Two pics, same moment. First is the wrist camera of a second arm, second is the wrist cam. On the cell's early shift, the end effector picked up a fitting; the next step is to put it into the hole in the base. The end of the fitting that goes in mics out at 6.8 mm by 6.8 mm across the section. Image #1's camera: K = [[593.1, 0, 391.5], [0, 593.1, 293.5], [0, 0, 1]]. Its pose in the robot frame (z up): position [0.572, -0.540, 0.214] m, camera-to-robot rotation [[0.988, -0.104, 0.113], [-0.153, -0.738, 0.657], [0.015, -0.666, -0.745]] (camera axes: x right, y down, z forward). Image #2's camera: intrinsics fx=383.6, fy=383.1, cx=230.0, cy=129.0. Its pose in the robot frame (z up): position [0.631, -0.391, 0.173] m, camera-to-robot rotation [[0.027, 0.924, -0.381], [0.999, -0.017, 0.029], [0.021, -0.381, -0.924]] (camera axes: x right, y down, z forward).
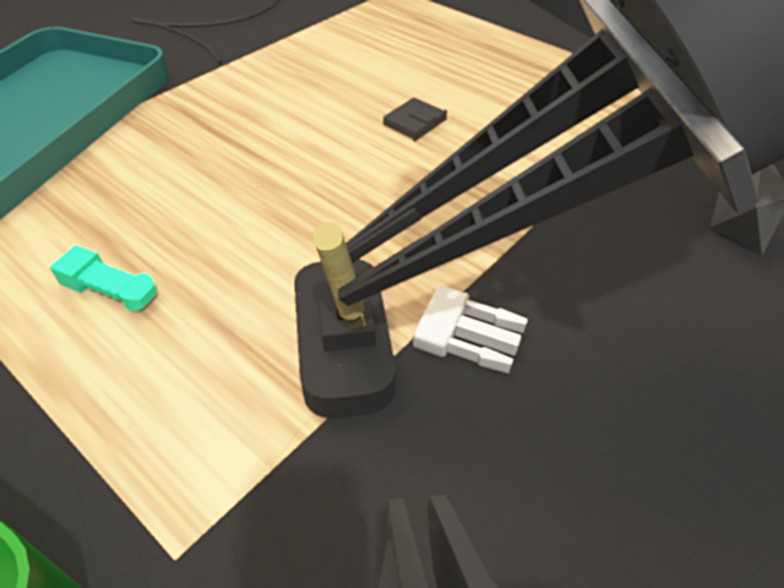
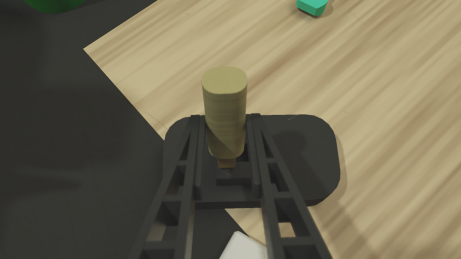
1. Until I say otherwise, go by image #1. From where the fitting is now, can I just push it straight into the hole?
No. Tilt the fitting's upper end 9.6° right, pivoting on its lower end. Move the fitting 4 mm left and 6 mm farther from the camera. Then guide it straight in.

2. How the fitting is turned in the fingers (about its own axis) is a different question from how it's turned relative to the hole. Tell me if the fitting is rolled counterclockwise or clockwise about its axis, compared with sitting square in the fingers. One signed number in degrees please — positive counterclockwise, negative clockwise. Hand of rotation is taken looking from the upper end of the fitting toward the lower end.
0.9
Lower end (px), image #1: [356, 322]
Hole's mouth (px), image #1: [346, 312]
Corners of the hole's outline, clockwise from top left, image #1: [336, 306], [354, 304], [356, 318], [337, 320]
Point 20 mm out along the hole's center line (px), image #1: [344, 279]
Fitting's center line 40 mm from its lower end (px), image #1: [334, 255]
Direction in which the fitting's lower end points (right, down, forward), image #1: [0.15, 0.62, 0.77]
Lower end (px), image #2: [226, 160]
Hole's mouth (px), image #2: [242, 152]
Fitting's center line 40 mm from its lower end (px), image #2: [225, 100]
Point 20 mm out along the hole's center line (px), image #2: [245, 134]
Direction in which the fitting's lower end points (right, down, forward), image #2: [0.00, 0.53, 0.85]
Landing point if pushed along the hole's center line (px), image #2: [226, 161]
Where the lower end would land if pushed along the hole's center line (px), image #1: [356, 323]
